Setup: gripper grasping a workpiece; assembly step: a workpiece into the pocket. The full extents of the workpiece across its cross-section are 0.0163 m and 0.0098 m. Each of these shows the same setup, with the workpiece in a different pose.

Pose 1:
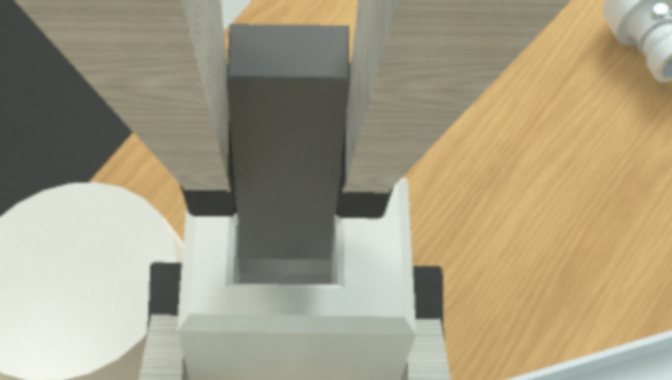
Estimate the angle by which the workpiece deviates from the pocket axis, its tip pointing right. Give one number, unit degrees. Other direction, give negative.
0

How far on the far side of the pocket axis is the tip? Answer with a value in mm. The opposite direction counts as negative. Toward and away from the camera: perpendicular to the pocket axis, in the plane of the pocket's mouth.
0.0

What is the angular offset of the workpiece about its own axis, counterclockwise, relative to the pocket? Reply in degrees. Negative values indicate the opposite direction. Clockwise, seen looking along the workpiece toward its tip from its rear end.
0

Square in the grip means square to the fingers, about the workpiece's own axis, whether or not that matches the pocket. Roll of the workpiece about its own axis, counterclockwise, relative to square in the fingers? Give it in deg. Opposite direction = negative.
0

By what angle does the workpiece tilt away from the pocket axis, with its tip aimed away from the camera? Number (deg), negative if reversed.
0

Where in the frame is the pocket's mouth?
[285, 250]

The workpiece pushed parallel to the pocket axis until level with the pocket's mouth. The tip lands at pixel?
[285, 250]

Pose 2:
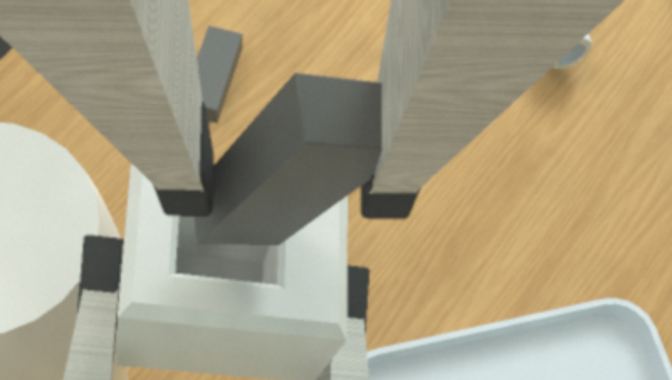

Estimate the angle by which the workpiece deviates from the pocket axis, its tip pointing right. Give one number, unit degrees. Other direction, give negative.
-15

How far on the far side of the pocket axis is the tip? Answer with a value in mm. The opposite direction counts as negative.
+1.6

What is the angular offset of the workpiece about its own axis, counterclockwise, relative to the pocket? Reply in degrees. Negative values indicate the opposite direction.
+12

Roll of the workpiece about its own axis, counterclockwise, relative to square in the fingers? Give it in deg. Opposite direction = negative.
+9

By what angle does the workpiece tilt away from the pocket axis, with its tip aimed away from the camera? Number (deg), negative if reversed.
+4

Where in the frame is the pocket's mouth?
[229, 245]

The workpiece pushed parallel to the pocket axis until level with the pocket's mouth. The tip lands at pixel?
[229, 237]

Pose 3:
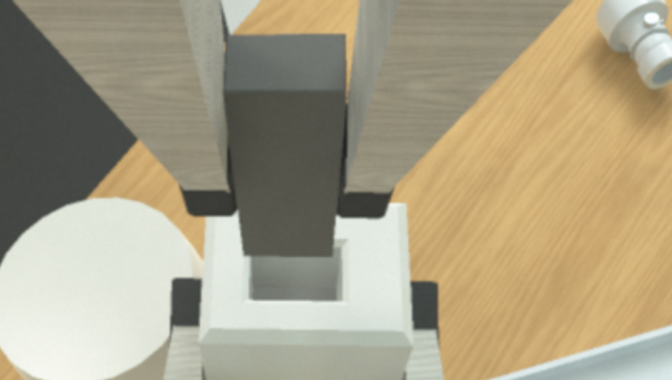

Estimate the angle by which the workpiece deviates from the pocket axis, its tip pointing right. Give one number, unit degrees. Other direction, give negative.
+1

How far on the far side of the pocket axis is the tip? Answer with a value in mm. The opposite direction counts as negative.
-4.3

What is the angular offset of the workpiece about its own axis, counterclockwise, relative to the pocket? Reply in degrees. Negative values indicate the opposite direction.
0

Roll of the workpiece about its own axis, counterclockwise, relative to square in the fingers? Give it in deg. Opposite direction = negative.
0

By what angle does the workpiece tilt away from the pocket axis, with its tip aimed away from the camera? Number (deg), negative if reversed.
+3

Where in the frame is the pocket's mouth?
[295, 270]

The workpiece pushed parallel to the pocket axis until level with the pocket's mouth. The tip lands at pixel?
[287, 288]

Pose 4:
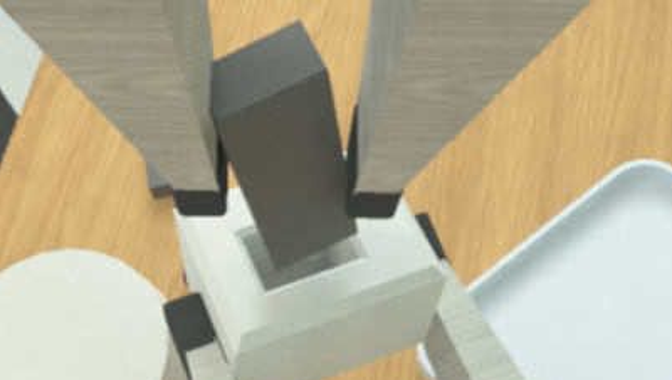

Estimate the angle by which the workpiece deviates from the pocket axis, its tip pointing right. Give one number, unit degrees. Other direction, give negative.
+10

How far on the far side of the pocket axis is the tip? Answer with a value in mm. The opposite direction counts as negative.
-1.6

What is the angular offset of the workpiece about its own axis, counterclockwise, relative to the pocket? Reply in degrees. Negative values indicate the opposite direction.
0

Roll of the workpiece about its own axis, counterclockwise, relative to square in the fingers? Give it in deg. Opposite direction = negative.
+24

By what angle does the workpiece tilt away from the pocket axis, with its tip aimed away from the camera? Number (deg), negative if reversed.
+6

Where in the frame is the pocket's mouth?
[300, 244]

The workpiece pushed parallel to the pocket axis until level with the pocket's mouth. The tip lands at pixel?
[305, 252]

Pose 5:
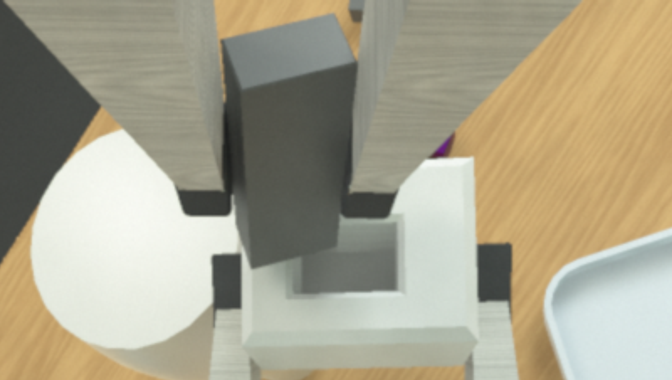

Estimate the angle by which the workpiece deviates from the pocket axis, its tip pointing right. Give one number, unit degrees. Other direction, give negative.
-10

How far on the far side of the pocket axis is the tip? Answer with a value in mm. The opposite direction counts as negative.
+5.4

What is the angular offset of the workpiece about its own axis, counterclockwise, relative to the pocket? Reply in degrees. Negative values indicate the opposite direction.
+18

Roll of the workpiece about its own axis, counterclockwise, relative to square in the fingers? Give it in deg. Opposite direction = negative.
+18

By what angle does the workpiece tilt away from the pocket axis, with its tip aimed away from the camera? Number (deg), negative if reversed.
-14

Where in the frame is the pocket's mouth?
[344, 256]

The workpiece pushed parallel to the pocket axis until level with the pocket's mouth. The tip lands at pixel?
[287, 242]
